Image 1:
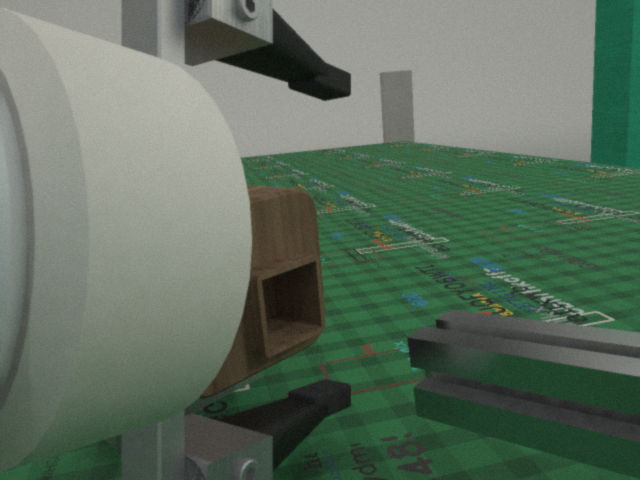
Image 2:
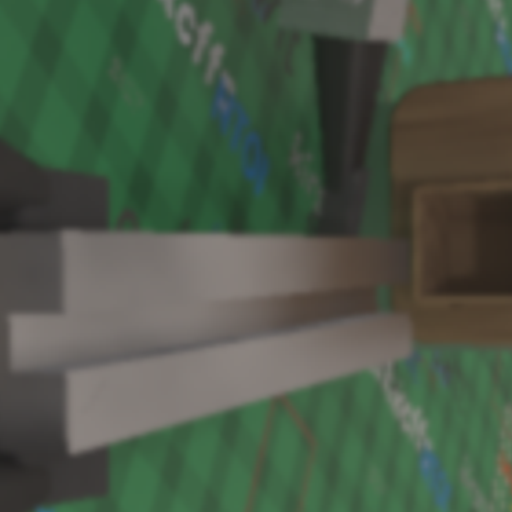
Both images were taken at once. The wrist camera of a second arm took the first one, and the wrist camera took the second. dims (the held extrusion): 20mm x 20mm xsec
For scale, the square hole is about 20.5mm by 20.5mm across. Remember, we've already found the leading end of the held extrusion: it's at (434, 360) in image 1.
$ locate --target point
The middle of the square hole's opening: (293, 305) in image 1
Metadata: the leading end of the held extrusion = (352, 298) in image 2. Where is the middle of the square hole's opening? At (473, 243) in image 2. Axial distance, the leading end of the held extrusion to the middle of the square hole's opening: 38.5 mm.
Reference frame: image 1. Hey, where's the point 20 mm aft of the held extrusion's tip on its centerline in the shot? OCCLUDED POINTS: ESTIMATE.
(512, 376)
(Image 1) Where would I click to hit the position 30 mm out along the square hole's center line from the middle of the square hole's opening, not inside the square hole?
(378, 328)
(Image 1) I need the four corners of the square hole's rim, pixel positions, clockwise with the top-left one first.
(261, 280), (316, 260), (321, 326), (269, 352)
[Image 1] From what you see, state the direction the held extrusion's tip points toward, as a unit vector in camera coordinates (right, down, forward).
[-0.73, -0.02, 0.68]
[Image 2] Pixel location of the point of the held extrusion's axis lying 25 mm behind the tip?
(310, 303)
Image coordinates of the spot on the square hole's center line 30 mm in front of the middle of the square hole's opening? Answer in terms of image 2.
(425, 238)
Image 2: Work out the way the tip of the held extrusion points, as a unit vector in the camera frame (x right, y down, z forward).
[0.47, -0.05, 0.88]
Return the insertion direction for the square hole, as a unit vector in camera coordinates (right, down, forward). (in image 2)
[0.54, -0.03, 0.84]
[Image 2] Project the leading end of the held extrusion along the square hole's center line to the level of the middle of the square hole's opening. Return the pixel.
(420, 298)
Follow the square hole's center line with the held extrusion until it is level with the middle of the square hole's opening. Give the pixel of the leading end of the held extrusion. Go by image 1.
(322, 327)
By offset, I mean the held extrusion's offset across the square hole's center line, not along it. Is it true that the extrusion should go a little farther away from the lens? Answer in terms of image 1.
No
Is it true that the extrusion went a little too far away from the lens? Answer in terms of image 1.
Yes
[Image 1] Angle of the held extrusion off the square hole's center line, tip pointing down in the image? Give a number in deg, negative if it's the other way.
5
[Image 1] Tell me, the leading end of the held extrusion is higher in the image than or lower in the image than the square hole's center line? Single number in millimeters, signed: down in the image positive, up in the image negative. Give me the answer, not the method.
3.8
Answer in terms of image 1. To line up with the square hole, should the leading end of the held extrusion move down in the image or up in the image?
up
